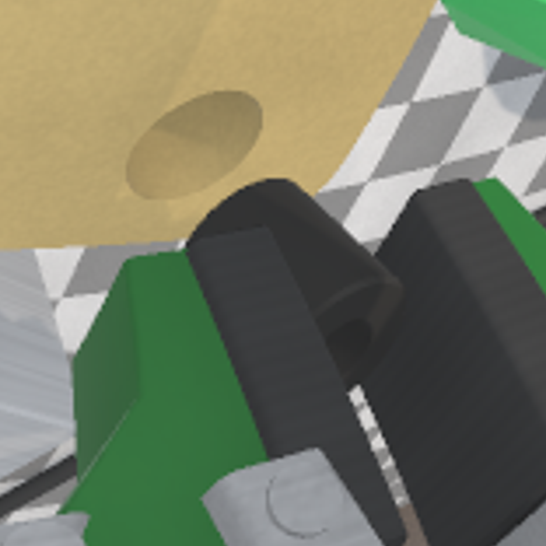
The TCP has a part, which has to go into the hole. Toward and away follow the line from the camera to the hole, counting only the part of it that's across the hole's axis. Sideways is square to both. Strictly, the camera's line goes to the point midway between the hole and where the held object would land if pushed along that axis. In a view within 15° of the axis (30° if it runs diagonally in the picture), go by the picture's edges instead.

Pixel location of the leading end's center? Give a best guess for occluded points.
[243, 247]
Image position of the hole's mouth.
[195, 147]
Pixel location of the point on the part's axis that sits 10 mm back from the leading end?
[307, 318]
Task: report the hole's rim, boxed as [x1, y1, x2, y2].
[125, 90, 262, 200]
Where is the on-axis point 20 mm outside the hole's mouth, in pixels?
[281, 326]
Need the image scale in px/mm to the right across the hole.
11.5
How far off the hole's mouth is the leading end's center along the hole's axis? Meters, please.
0.0117 m
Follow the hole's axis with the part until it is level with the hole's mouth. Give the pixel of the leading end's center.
[194, 147]
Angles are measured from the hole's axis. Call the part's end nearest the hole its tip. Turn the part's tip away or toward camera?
toward
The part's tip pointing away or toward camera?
away
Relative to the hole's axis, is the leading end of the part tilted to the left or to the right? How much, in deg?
Left, 12°
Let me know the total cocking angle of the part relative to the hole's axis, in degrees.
15°
